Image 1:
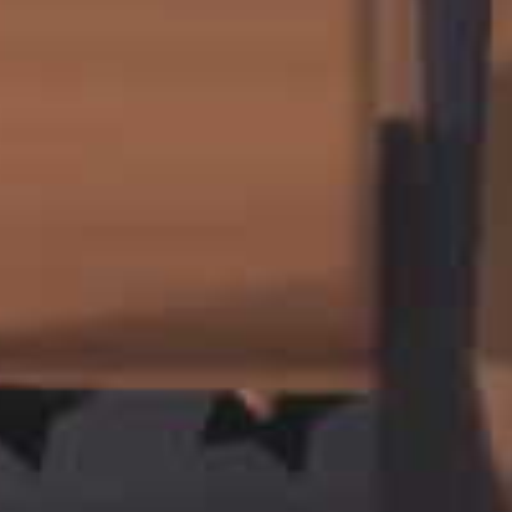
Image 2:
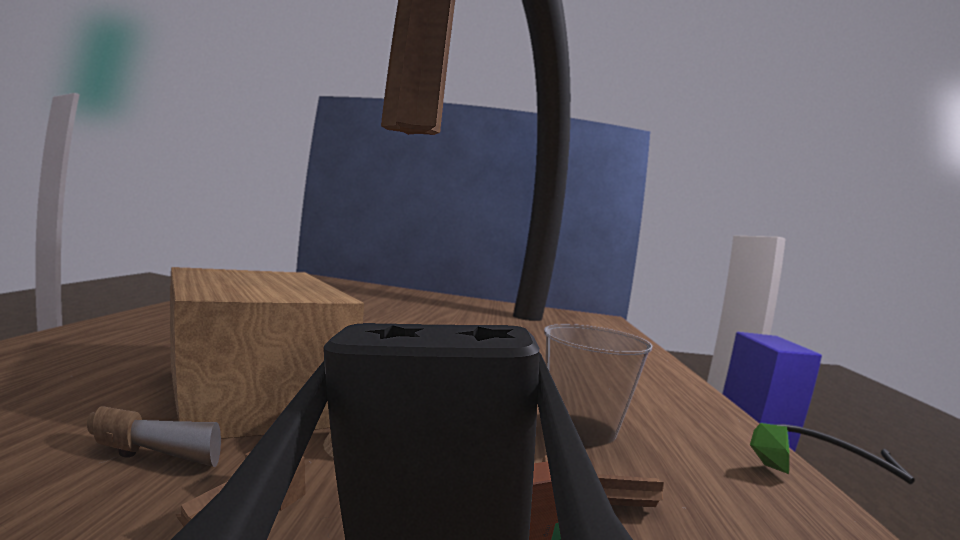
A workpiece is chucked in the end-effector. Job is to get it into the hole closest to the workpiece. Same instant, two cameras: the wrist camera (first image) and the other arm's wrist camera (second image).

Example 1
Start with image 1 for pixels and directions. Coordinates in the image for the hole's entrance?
(270, 392)
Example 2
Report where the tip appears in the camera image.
(235, 313)
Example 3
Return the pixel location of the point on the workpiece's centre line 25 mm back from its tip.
(208, 256)
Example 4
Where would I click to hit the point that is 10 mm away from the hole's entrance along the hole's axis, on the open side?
(274, 384)
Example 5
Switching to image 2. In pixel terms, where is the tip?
(411, 131)
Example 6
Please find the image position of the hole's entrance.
(396, 332)
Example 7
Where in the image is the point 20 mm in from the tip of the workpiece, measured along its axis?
(420, 59)
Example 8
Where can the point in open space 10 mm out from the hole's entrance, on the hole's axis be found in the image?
(395, 295)
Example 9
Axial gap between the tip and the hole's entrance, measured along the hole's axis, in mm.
53.2 mm
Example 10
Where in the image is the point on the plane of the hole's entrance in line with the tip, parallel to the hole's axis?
(411, 333)
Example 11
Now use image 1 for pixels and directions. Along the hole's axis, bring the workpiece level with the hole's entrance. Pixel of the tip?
(225, 373)
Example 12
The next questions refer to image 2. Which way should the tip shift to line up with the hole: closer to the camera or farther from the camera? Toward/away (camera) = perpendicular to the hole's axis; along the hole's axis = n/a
farther
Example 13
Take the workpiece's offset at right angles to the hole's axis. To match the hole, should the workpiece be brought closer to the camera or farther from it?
Farther
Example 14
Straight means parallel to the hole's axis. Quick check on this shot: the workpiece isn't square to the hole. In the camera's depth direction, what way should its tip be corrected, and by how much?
Toward the camera, 3°
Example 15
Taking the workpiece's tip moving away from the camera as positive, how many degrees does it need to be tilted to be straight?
-3°
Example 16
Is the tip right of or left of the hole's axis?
right
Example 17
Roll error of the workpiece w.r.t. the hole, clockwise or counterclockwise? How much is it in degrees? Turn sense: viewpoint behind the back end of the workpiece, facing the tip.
1 degree clockwise
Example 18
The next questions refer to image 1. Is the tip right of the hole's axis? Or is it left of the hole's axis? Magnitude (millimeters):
4.3 mm left
